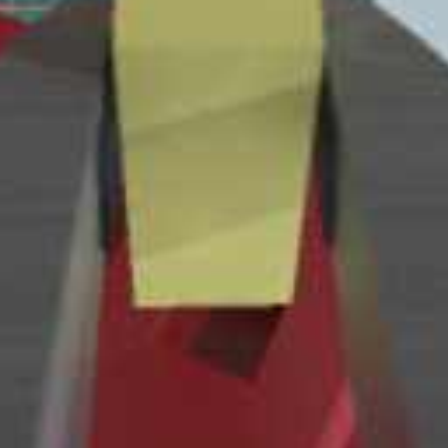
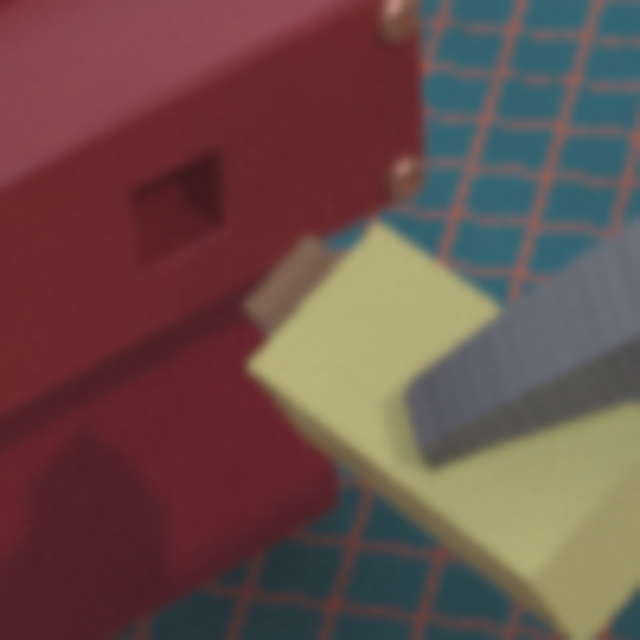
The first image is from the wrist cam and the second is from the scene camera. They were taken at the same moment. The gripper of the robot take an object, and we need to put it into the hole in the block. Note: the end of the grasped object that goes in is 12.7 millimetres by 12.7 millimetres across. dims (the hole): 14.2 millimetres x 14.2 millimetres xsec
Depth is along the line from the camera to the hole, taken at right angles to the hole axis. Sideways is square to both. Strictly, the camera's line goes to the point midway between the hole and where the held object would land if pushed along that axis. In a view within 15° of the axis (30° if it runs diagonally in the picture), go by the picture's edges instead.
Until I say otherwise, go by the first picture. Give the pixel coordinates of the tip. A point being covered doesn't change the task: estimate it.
(211,243)
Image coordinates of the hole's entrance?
(223,313)
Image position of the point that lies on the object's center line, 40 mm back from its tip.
(214,65)
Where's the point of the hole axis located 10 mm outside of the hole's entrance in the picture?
(223,280)
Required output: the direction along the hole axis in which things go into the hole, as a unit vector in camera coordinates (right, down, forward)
[-0.02, 0.59, 0.81]
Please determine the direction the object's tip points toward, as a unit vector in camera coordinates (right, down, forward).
[-0.04, 0.57, 0.82]
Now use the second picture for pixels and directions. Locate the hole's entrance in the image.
(180,212)
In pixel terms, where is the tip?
(294,294)
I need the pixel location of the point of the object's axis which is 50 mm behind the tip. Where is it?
(556,487)
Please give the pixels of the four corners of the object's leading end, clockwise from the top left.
(306,236), (343,284), (281,352), (244,305)
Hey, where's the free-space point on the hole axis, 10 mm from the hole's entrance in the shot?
(225,248)
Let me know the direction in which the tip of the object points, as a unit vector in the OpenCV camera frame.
[-0.59, -0.38, 0.72]
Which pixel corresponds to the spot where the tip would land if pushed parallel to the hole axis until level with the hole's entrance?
(190,212)
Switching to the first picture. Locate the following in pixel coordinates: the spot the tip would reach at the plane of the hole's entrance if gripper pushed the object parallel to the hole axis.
(212,320)
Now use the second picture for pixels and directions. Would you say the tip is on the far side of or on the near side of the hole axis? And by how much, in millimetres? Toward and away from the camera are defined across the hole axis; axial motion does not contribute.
far side, 2 mm
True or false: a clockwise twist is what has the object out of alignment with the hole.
False
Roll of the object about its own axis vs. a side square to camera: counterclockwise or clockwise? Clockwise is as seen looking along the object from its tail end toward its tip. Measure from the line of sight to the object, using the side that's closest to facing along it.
clockwise
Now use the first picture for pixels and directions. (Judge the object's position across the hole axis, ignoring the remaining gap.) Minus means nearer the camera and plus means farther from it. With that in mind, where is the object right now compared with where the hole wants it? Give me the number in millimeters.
-1 mm
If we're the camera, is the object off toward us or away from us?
toward us
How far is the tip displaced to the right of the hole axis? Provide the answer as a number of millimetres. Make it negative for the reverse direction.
-2
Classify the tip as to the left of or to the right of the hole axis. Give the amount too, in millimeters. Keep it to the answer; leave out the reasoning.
left, 2 mm
